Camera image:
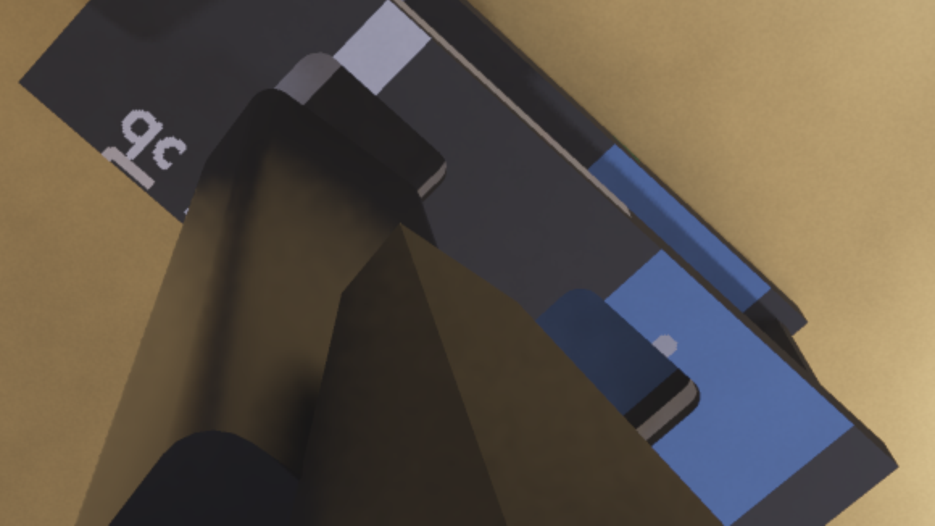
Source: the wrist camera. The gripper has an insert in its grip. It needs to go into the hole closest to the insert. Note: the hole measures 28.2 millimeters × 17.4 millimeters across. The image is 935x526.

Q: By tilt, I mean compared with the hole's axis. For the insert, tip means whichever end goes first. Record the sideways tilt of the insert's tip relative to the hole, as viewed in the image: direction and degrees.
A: Left, 4°
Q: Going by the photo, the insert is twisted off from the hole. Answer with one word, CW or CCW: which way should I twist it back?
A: CW
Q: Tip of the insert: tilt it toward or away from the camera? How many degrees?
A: Toward, 8°
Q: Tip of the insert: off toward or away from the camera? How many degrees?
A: Away, 8°
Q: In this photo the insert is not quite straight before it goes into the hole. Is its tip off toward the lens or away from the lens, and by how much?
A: Away from the lens, 8°
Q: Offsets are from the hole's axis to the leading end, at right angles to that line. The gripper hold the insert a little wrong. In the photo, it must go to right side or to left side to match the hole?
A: Right side
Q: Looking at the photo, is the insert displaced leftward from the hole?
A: Yes
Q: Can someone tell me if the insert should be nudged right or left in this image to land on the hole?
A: It should be nudged right.
